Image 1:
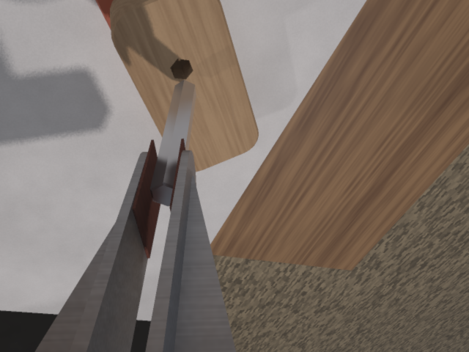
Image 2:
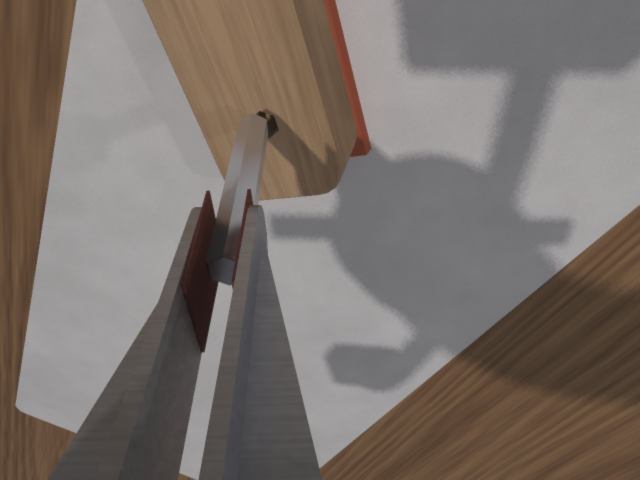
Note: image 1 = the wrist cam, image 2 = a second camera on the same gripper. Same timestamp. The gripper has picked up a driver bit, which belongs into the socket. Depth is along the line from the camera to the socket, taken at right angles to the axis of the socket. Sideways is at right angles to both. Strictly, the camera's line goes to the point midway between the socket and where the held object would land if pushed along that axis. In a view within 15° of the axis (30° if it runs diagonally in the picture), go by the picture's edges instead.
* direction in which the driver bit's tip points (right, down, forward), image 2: [-0.01, -0.65, 0.76]
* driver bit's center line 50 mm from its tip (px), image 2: x=234, y=229
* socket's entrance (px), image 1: x=181, y=69
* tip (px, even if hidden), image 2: x=254, y=126
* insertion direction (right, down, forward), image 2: [0.25, -0.64, 0.73]
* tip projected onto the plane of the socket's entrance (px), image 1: x=181, y=79
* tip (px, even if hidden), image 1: x=185, y=89
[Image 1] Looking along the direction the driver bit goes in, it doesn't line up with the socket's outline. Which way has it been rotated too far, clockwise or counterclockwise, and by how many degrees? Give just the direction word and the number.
clockwise 14
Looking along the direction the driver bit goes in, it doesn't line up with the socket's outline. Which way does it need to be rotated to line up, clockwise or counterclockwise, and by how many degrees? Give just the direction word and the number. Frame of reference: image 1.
counterclockwise 14
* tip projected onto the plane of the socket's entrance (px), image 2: x=264, y=111
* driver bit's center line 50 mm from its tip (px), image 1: x=171, y=164
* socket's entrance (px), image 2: x=264, y=124
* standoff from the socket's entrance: 9.8 mm
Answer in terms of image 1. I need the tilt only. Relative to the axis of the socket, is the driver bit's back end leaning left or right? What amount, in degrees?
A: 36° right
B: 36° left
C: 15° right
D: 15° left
D
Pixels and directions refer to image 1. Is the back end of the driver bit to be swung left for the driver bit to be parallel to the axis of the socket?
no
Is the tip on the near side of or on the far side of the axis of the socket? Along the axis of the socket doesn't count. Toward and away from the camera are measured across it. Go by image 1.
far side
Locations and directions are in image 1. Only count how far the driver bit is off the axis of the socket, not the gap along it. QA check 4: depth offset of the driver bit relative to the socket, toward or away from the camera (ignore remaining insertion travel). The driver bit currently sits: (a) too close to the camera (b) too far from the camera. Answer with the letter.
b
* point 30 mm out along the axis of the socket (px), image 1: x=195, y=102
